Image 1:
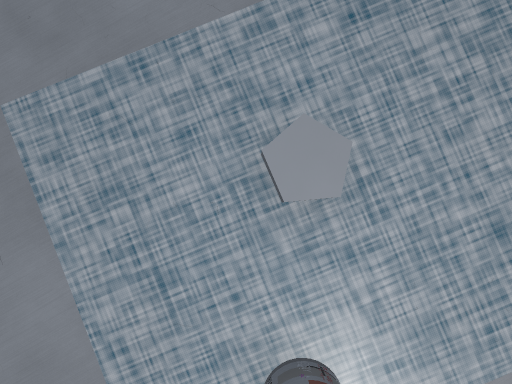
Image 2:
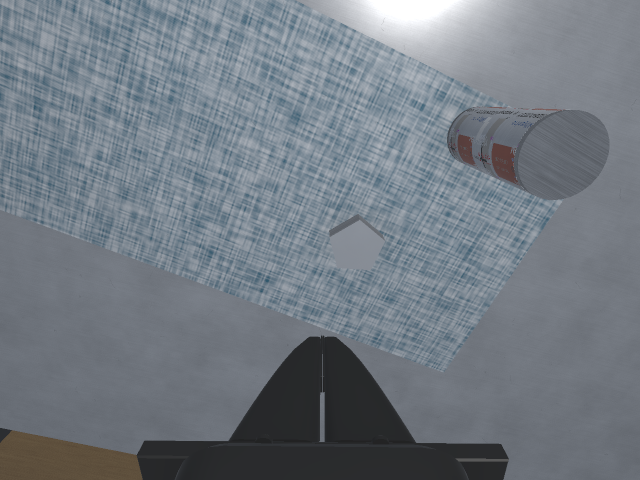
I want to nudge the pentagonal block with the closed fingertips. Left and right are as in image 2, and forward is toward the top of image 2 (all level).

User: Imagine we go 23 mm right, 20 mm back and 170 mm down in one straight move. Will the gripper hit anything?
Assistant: No.
